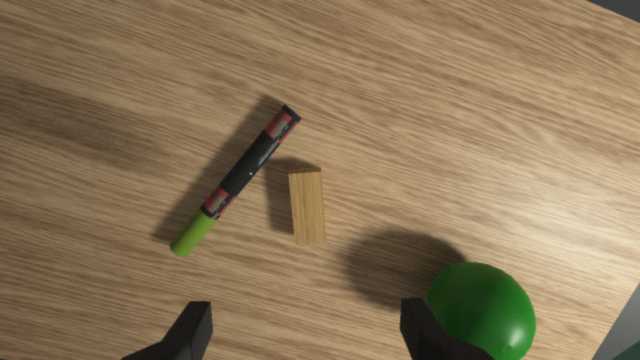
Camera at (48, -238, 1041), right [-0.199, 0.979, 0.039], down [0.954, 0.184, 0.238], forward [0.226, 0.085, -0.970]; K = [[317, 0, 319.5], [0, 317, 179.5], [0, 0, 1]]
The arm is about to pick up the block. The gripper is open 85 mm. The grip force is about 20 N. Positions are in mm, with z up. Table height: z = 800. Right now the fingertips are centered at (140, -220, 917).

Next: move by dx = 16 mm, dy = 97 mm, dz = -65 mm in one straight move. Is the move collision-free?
No.

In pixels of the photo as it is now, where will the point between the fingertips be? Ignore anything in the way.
(440, 293)
